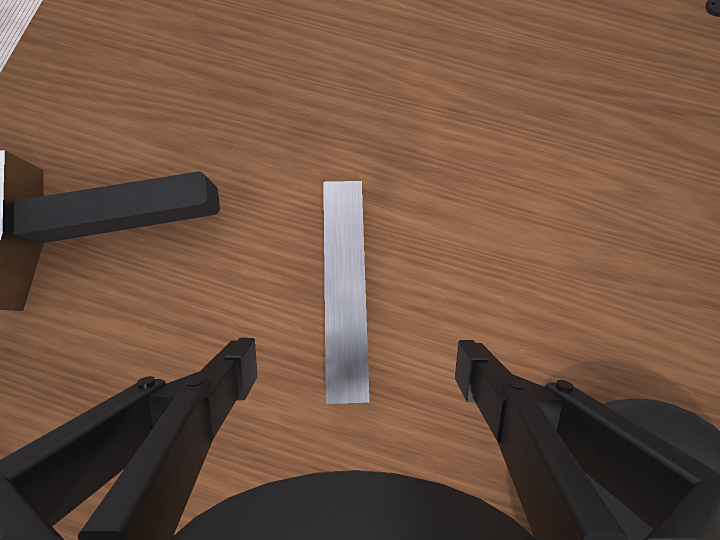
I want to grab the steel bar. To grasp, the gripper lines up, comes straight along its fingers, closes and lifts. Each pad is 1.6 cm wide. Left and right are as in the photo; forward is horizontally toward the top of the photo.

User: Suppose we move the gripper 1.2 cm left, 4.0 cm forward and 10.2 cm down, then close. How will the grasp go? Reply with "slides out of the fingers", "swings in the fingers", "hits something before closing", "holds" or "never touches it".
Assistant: never touches it

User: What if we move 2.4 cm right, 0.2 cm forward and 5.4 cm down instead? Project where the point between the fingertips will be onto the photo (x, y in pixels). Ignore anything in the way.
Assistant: (397, 347)

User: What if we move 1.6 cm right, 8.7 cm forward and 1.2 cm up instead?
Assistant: (394, 151)

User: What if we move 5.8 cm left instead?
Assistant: (215, 358)

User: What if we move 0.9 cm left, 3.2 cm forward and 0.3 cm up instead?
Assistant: (336, 282)
